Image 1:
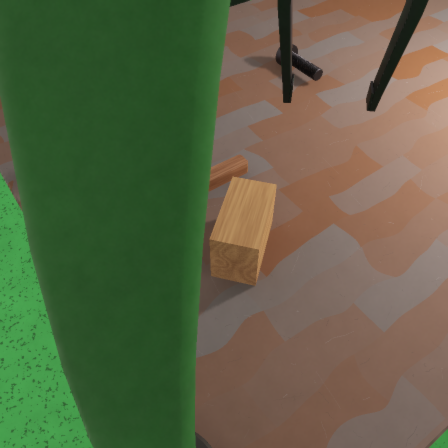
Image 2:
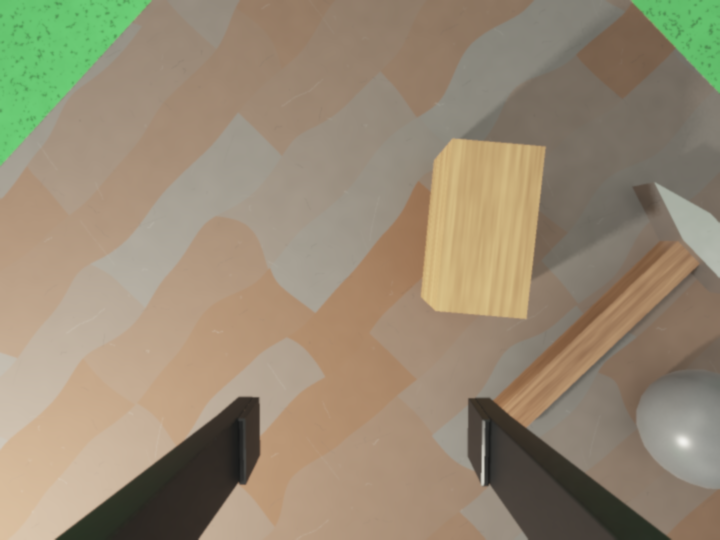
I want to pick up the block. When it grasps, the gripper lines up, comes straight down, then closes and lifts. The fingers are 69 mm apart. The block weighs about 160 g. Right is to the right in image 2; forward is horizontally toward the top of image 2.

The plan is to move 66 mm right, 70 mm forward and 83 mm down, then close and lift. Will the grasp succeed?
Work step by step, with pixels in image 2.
Open fingertips: (426, 224) and (562, 224)
Their height above the table: 70 mm
Way in: clear.
Between the pads: nothing. They close 8 mm short of it.
Answer: No.

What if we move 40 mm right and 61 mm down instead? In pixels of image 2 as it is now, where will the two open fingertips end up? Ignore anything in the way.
(376, 372) and (523, 373)

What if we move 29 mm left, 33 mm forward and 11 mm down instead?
(184, 321) and (378, 321)
